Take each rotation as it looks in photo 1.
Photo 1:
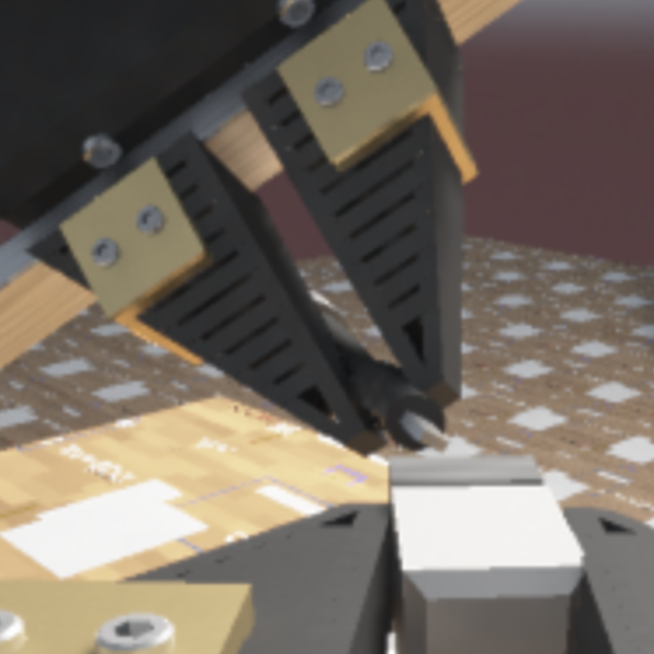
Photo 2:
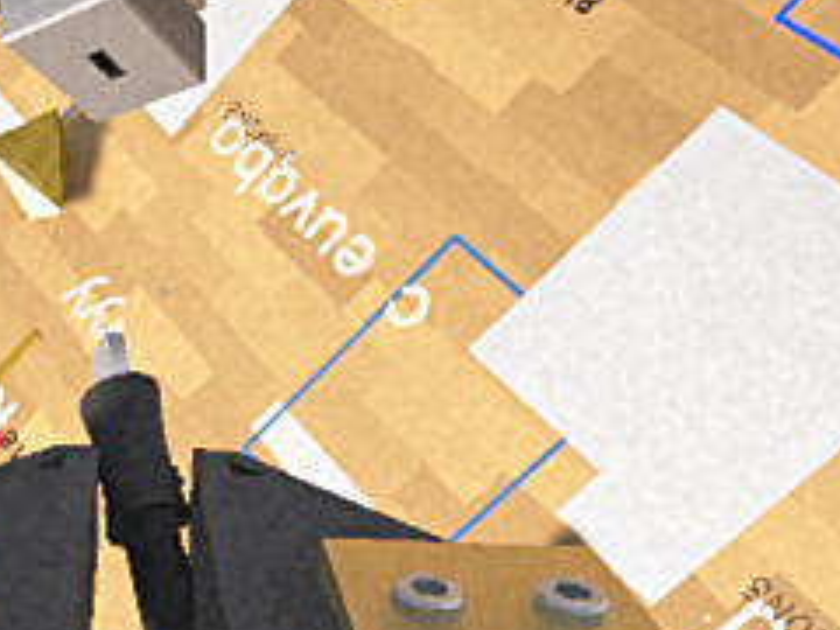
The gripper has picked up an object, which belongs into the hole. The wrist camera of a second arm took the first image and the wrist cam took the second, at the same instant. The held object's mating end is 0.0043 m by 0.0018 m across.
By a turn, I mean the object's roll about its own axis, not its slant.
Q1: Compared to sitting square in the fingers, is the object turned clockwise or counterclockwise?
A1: Counterclockwise
